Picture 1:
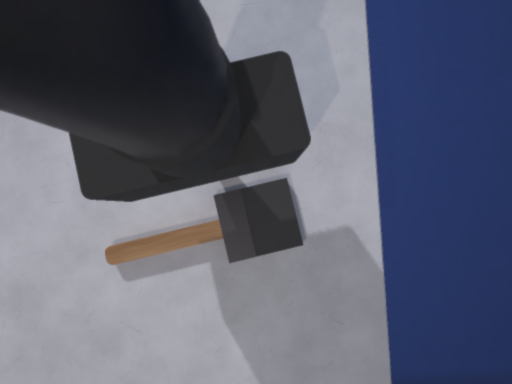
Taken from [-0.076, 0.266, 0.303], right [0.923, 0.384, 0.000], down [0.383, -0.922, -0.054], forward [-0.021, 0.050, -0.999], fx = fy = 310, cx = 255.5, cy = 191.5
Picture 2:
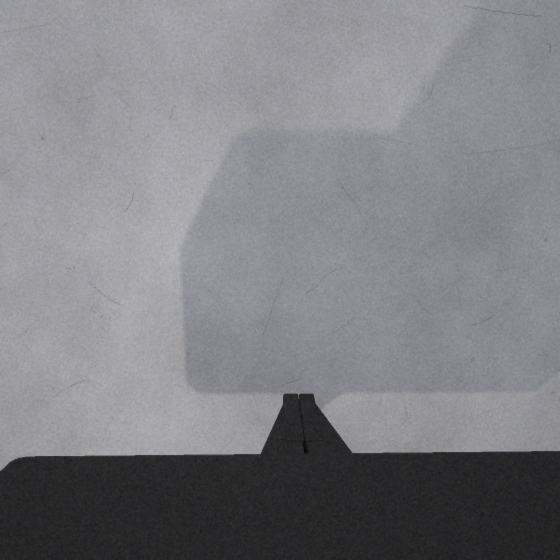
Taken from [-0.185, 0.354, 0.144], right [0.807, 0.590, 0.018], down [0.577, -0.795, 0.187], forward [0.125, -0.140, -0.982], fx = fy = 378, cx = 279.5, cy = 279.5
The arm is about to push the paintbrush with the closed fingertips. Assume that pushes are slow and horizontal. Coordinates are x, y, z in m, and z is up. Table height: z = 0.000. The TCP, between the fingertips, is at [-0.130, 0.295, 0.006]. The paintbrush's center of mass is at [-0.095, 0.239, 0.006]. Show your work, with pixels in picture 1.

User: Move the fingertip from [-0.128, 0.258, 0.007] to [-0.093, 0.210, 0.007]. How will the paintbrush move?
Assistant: Center of mass: [226, 227]
Path: [202, 195] to [216, 256]
Looking along the push, its line passes 0.016 m right of the center of mass.
Pushing on the right turns it counterclockwise.
Answer: It slides, and turns counterclockwise by about 25° (seen from above).
